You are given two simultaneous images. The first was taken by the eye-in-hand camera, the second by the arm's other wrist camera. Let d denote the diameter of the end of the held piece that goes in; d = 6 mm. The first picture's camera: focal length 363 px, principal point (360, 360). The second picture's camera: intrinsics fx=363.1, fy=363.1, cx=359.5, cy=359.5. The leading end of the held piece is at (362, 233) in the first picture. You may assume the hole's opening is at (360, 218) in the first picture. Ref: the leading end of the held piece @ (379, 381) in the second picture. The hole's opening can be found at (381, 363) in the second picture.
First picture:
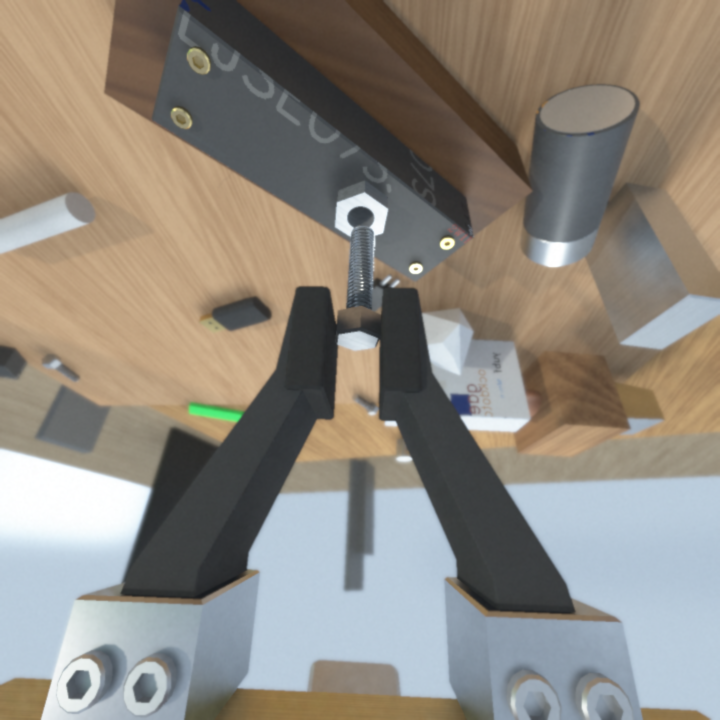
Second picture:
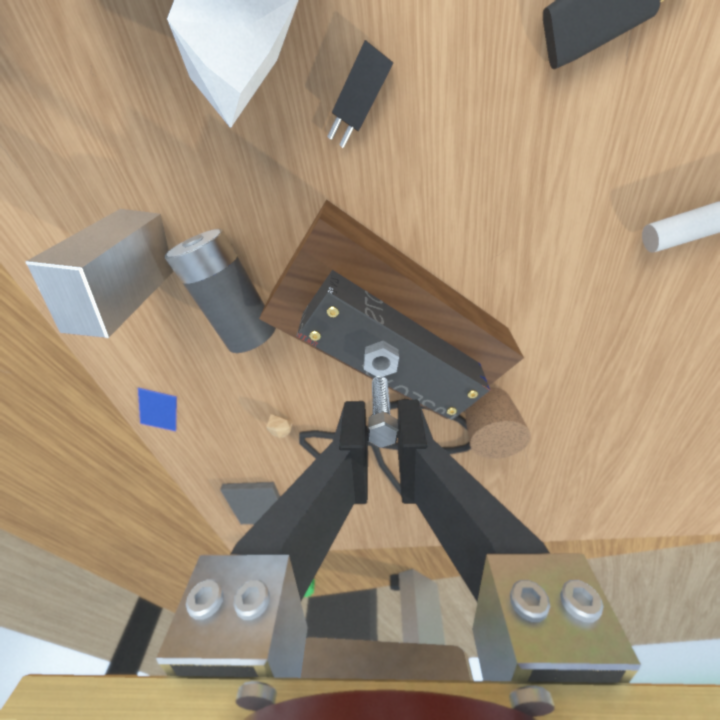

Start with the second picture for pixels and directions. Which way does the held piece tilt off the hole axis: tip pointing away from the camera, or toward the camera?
Away
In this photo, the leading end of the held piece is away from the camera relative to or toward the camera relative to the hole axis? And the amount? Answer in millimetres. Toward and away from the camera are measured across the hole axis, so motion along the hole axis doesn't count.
2.1 mm away
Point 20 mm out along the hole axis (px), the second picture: (382, 399)
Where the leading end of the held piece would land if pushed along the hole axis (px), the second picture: (379, 367)
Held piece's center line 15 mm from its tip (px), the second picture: (381, 406)
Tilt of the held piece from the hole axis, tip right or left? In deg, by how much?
0.8° left
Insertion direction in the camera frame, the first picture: [0.03, -0.86, 0.51]
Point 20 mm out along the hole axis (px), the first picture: (358, 274)
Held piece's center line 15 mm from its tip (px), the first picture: (360, 284)
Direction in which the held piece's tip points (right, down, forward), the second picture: [0.02, -0.52, 0.86]
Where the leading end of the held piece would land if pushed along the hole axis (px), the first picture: (363, 211)
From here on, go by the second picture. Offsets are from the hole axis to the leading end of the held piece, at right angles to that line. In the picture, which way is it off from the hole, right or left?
left
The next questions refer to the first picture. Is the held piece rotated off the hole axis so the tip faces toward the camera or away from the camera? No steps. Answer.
Toward
